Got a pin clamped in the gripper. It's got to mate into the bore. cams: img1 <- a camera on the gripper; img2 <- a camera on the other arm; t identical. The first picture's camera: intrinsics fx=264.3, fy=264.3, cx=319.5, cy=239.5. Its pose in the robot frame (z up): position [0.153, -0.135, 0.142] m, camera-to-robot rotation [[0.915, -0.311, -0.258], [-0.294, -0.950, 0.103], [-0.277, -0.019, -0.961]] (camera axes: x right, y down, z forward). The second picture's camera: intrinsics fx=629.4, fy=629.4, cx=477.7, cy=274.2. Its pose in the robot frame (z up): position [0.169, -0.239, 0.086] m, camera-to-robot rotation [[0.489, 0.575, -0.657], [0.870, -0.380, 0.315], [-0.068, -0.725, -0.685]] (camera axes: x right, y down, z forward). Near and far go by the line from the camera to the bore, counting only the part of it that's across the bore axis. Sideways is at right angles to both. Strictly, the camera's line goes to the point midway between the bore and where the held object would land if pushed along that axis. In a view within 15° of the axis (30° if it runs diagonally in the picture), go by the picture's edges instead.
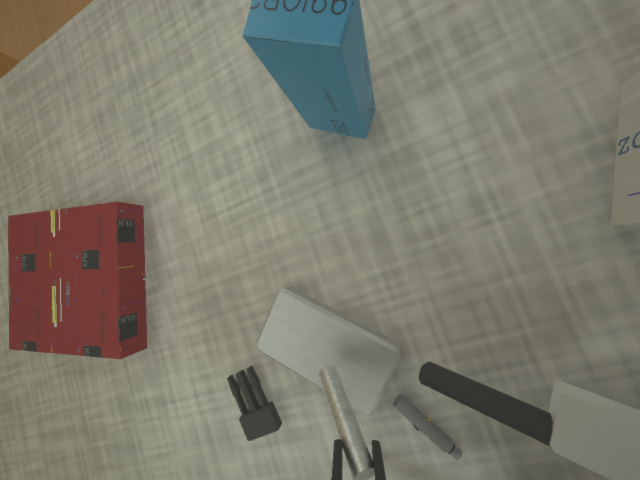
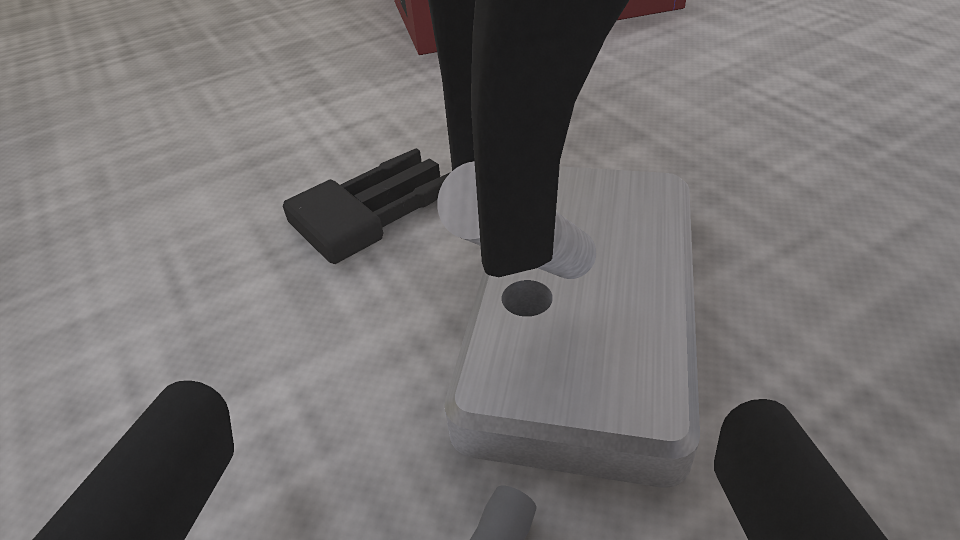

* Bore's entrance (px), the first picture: (328,375)
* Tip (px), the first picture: (327,371)
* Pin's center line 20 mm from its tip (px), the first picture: (341,409)
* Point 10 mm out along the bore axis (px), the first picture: (324,384)
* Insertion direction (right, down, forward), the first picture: [0.28, 0.02, 0.96]
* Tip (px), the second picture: (570,253)
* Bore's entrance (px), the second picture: (527,297)
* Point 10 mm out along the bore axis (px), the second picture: (526,260)
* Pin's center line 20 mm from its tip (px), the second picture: (537,235)
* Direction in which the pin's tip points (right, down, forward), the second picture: [0.39, 0.11, 0.91]
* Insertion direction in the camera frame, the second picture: [0.07, 0.72, 0.69]
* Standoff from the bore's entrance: 0.0119 m
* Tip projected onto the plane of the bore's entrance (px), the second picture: (568,299)
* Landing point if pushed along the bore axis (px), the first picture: (333,361)
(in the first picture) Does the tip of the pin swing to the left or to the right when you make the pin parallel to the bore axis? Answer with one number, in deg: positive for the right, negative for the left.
41
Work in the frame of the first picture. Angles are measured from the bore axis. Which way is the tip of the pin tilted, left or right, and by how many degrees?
Left, 41 degrees
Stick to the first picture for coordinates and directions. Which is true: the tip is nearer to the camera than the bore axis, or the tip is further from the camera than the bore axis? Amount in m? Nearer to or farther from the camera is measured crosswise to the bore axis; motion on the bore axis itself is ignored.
0.0081 m nearer
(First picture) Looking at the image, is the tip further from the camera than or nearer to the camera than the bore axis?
Nearer
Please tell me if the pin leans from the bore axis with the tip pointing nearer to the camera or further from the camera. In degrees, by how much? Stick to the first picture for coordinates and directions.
13° nearer
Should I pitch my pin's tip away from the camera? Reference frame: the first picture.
Yes.
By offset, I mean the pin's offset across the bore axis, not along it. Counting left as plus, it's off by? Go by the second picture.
-8.2 mm
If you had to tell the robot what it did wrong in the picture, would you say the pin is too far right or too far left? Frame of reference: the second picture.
I'd say it's too far right.
